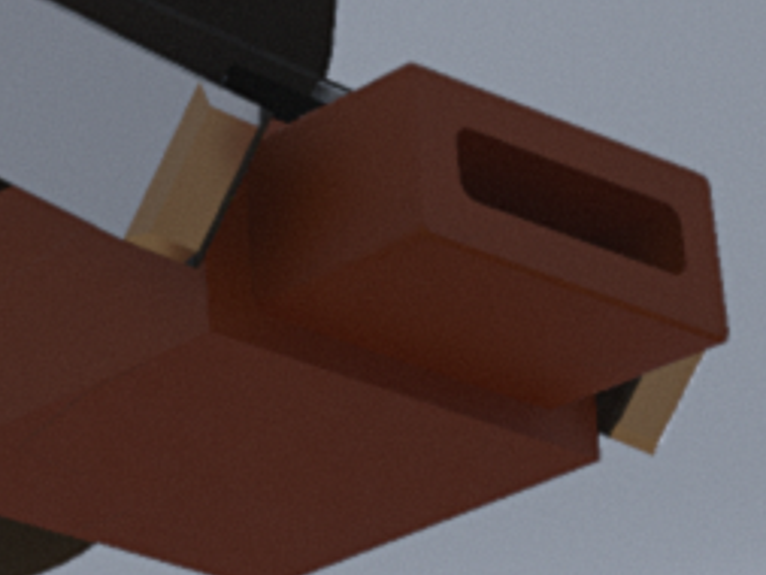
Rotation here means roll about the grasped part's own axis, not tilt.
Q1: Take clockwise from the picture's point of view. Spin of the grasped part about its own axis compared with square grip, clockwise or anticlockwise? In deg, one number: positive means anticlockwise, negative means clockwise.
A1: 4
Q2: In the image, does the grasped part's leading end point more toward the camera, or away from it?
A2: toward
